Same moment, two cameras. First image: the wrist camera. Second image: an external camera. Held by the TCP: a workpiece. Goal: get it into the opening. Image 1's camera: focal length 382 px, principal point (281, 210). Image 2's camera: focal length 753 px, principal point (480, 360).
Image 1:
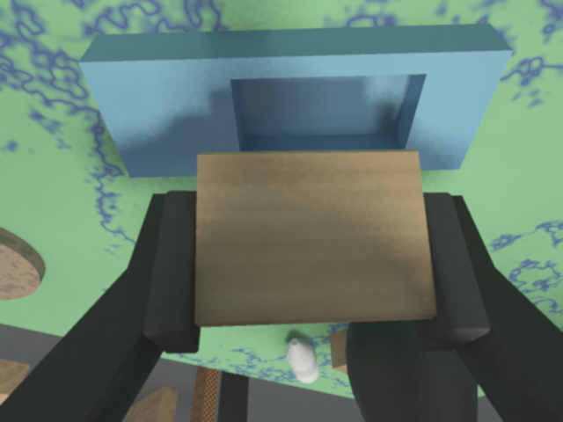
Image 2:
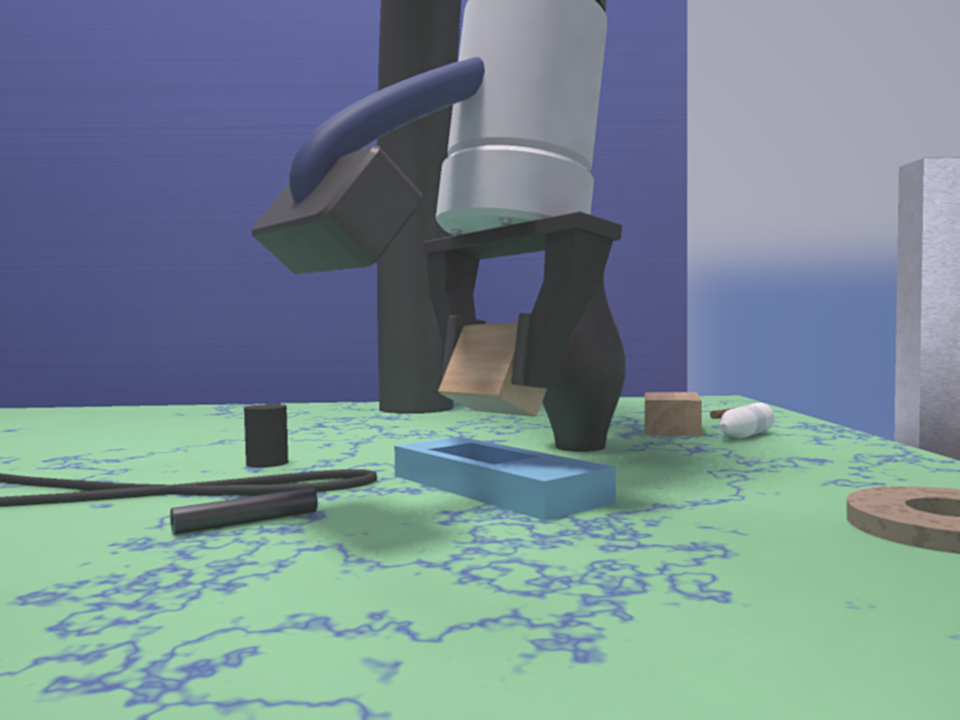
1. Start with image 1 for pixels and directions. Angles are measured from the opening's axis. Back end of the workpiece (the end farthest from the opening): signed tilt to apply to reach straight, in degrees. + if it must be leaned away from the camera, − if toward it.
-28°
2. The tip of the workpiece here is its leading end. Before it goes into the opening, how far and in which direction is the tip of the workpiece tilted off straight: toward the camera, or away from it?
28° toward the camera
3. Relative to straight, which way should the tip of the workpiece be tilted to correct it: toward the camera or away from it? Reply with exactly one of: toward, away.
away
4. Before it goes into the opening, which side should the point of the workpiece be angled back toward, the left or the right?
It should be angled back toward the left.
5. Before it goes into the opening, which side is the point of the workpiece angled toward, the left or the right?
It's angled toward the right.
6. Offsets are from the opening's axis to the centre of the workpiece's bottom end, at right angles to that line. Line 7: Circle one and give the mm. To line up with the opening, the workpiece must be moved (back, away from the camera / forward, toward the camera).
Back, away from the camera, 4 mm
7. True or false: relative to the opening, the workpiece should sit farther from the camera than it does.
True
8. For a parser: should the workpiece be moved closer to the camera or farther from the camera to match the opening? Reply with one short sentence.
It should be moved farther from the camera.
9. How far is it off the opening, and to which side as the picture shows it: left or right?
6 mm to the left
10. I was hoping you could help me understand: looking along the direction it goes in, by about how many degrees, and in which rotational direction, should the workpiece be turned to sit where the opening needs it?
3° counterclockwise
